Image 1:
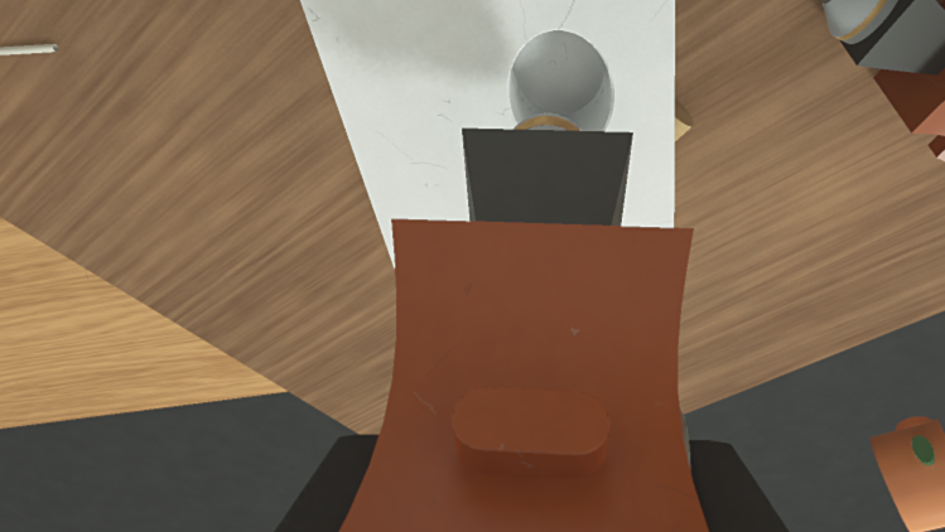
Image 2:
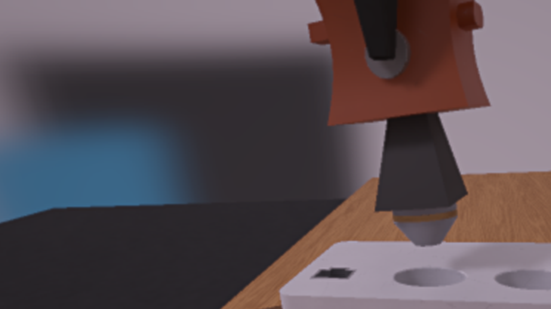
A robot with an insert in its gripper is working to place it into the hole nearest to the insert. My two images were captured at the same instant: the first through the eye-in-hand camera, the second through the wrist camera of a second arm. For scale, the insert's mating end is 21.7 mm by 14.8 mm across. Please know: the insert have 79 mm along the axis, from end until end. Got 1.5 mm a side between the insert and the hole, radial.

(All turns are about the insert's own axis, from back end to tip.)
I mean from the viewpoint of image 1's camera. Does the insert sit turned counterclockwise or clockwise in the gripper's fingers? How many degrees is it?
0°
